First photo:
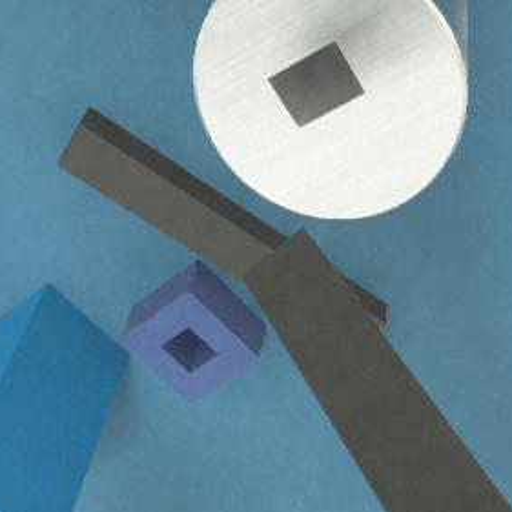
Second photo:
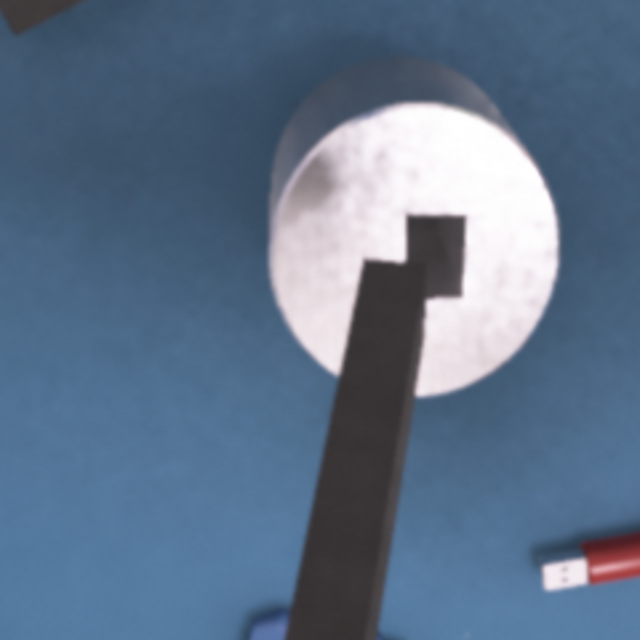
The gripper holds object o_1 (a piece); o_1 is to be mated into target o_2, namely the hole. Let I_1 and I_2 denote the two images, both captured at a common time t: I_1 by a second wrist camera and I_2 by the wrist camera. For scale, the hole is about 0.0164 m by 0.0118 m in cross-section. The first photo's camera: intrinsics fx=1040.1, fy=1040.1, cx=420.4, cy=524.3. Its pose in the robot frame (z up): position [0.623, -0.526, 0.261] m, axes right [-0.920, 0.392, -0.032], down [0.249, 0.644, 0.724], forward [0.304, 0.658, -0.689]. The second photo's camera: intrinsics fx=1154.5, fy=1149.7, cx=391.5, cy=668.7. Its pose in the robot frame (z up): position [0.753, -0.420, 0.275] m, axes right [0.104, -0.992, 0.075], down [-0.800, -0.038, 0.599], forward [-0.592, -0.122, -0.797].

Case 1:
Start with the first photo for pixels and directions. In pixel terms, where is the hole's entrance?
(316, 86)
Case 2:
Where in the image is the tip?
(285, 268)
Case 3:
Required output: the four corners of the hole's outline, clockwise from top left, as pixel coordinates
(267, 79), (335, 40), (365, 92), (299, 128)
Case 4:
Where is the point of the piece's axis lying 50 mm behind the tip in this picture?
(393, 426)
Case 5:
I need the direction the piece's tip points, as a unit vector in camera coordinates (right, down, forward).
[-0.41, -0.65, 0.64]
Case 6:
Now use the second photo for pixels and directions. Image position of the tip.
(395, 294)
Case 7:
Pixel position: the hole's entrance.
(435, 257)
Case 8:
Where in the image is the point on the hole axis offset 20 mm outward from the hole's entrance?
(446, 292)
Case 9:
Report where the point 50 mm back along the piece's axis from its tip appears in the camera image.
(348, 552)
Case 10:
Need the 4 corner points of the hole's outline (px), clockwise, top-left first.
(405, 214), (467, 213), (463, 298), (404, 299)
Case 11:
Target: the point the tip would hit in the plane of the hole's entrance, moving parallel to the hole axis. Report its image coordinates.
(377, 213)
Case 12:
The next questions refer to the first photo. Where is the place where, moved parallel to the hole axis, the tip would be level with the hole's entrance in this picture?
(311, 150)
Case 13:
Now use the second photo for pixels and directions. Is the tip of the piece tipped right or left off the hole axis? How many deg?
right, 17.6°
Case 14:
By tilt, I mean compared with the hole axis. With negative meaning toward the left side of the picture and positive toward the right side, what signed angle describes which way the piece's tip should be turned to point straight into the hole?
-17.6°
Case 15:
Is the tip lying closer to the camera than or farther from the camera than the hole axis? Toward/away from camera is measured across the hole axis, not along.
closer
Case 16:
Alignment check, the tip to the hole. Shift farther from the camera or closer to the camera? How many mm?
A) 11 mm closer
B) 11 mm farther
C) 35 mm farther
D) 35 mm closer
B
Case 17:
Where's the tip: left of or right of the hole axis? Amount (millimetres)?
left, 8 mm
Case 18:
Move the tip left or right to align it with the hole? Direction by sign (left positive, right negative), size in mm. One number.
-8
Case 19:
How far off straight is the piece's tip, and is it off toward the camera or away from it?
19.8°, toward the camera
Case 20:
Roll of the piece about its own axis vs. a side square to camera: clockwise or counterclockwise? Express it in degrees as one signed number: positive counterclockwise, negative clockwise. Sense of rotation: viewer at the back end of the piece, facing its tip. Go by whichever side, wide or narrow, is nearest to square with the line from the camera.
+8.1
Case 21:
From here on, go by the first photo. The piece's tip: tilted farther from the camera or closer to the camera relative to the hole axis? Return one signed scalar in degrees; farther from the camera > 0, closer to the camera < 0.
+9.1
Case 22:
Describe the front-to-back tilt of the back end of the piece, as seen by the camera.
Leaning toward the camera
